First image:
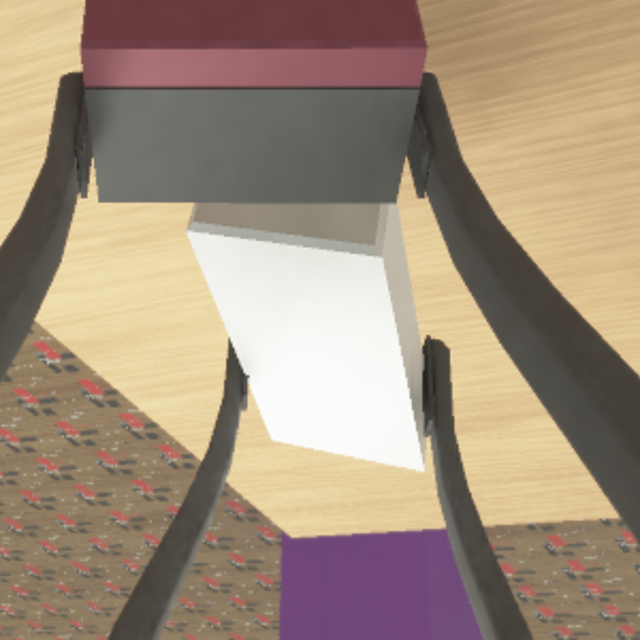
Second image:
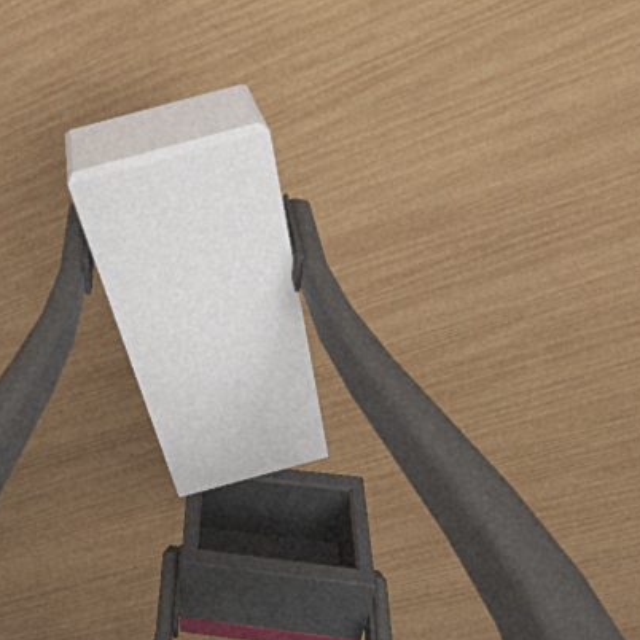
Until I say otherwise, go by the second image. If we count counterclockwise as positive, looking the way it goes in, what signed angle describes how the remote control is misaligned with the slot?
15.1°

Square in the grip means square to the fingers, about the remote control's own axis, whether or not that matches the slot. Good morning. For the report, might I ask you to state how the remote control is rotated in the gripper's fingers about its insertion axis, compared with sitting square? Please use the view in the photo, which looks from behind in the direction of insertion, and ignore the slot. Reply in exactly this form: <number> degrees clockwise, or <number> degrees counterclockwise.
7.4 degrees counterclockwise

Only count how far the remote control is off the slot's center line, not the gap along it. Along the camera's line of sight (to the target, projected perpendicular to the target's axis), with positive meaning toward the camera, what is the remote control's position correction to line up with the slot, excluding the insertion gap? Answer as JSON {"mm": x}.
{"mm": 1.8}

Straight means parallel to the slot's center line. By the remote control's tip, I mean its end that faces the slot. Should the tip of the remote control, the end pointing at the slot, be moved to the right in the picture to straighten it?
No

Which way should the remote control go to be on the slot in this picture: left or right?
right
